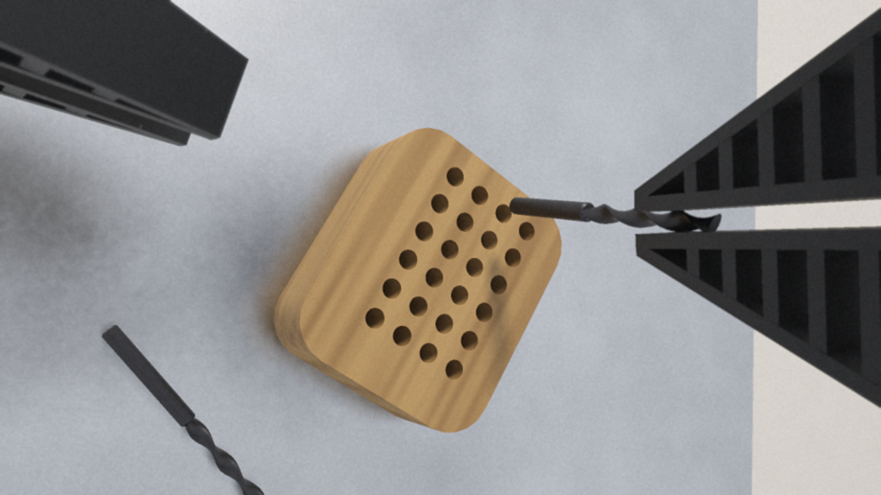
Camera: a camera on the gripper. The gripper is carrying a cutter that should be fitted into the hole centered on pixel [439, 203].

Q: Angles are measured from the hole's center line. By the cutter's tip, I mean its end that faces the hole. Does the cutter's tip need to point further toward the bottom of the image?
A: Yes
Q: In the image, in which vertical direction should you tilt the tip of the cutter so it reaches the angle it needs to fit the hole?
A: Down
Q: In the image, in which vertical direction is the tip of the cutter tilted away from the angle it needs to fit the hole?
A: Up
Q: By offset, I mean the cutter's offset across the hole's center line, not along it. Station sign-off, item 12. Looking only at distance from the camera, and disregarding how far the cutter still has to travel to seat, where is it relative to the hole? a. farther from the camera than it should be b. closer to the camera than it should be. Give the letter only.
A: a
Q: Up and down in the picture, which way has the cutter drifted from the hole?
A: Down
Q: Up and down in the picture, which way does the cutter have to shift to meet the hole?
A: Up
